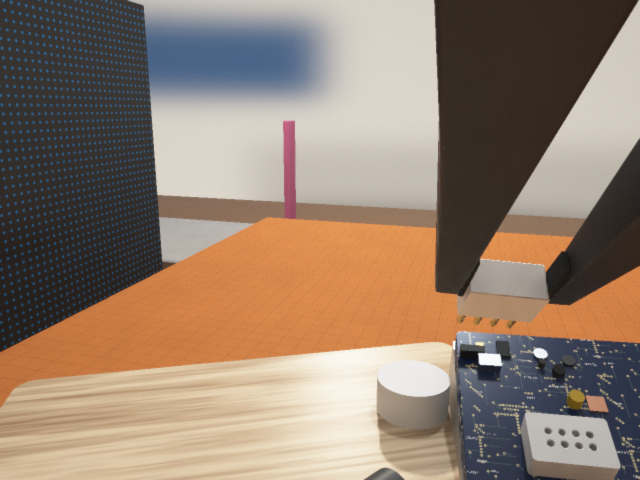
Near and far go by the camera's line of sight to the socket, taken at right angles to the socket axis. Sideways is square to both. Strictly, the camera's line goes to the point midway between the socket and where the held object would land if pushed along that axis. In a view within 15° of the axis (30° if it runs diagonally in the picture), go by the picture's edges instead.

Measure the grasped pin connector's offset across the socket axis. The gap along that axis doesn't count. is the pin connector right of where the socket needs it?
no
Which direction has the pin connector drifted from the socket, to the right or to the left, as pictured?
It has drifted to the left.
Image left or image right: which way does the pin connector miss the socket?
Image left
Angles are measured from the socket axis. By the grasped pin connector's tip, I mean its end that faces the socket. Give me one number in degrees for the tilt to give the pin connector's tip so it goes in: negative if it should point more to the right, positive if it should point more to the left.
-13°
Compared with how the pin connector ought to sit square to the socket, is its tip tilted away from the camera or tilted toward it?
Away from the camera
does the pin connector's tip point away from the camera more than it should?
yes
